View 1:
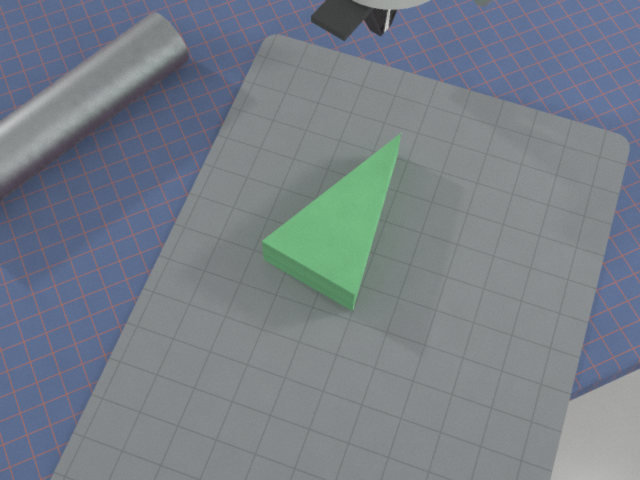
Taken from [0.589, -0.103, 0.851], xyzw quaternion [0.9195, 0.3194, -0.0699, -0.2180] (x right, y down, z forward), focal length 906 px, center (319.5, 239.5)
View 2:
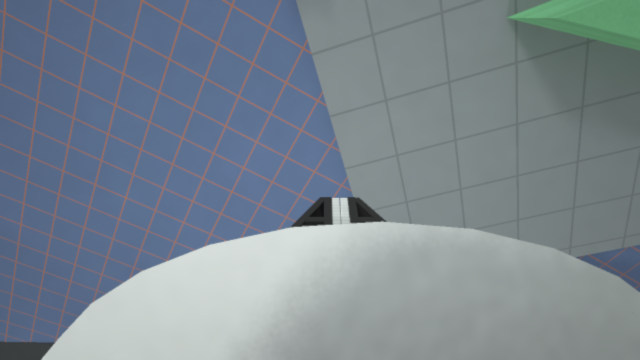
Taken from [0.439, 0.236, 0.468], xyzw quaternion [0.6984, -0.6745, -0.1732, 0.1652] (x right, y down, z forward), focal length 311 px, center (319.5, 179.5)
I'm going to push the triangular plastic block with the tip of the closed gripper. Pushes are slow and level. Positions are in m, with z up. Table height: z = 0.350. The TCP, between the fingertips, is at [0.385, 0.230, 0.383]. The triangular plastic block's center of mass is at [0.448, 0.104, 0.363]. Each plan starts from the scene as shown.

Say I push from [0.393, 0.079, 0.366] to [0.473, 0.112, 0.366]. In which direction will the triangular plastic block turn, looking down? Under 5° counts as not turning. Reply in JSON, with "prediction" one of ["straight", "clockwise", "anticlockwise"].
{"prediction": "anticlockwise"}

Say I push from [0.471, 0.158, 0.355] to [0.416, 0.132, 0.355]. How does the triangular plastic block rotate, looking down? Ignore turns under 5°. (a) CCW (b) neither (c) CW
a

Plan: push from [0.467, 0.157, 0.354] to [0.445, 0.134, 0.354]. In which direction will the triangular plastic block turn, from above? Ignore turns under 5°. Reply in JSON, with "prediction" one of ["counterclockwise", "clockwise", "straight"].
{"prediction": "counterclockwise"}

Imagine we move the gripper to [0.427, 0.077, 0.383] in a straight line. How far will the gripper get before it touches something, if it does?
All the way

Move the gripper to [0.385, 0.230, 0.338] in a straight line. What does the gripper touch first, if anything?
The table

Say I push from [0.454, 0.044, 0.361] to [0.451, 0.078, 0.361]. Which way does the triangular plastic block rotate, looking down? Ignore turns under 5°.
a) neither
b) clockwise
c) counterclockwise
a

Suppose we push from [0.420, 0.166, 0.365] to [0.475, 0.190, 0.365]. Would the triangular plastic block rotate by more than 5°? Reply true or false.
true

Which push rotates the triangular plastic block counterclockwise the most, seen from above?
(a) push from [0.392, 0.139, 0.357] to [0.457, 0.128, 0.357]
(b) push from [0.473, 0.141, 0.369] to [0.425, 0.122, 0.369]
(b)
